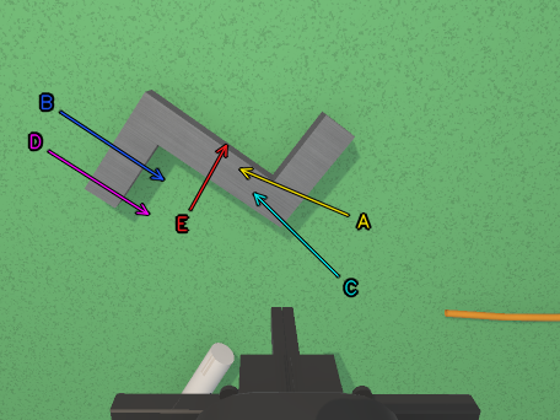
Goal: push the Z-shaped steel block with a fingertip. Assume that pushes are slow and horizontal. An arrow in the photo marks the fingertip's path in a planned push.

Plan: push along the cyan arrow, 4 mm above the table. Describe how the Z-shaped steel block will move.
It slides along with almost no turn.
